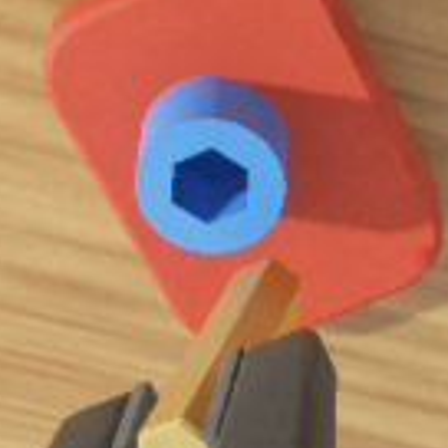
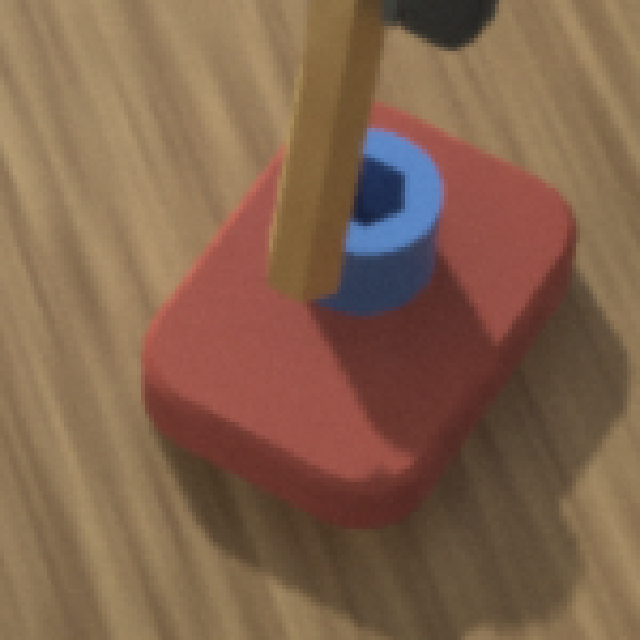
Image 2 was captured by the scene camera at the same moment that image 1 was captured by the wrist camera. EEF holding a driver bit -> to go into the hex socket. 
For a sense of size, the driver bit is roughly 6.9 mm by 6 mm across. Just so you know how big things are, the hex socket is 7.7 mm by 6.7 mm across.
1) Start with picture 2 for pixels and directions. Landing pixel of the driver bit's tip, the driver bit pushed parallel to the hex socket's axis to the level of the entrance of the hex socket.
(300, 284)

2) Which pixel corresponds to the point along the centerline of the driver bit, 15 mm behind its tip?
(325, 145)

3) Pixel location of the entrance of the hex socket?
(365, 190)

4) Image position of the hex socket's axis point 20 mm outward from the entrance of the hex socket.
(378, 48)

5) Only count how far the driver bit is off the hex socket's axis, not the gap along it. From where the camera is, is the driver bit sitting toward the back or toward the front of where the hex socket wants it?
front

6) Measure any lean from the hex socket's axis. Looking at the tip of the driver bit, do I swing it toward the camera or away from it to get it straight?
Away

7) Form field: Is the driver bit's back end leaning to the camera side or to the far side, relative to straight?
The back end leans 13° to the far side.

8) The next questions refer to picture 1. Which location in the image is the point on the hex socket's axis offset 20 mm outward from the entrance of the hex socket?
(199, 294)

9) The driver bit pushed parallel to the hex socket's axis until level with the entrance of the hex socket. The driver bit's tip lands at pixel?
(269, 287)

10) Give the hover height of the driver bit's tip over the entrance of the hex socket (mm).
0.8

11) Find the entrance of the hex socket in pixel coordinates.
(209, 186)

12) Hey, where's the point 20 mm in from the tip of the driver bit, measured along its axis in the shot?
(231, 360)

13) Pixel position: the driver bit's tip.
(268, 291)

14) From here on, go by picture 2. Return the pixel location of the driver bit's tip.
(300, 279)

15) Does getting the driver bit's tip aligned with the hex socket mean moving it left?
No

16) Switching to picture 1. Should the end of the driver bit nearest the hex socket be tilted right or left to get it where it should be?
left
